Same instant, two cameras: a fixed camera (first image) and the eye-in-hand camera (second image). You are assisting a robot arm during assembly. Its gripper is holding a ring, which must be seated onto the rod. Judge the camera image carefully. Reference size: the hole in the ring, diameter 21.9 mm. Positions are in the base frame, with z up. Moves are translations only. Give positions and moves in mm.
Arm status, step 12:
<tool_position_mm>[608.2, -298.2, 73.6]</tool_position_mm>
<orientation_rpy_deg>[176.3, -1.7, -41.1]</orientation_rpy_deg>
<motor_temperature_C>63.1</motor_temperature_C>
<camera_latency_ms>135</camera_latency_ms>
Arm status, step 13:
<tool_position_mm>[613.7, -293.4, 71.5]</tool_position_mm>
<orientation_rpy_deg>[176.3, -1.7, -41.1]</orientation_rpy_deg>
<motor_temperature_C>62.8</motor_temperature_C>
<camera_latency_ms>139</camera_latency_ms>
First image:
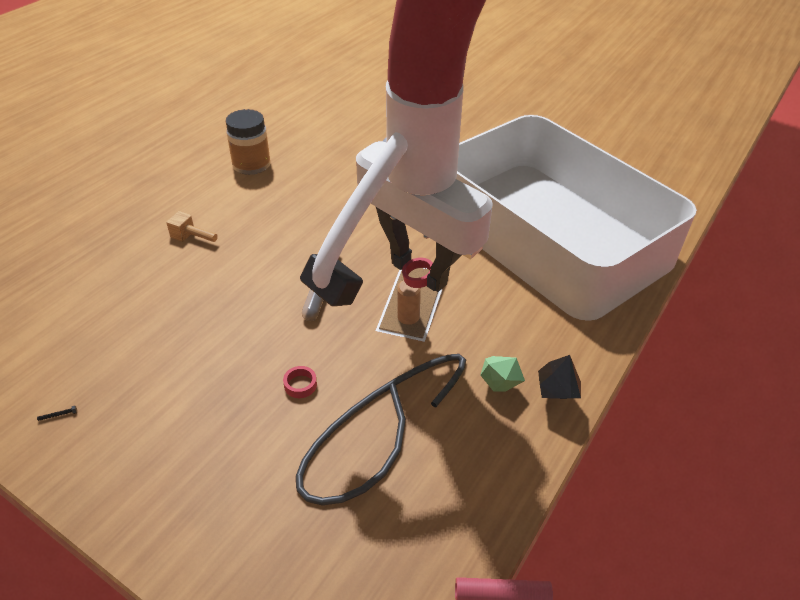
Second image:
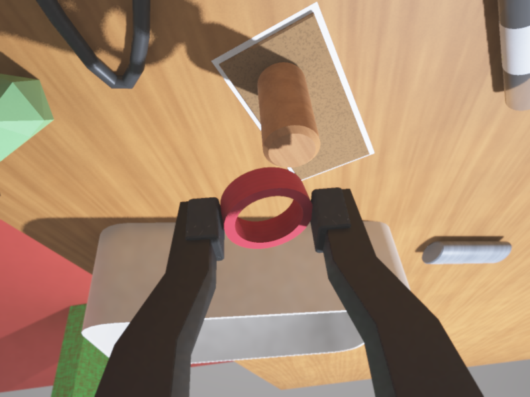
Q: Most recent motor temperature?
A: 62.8 C
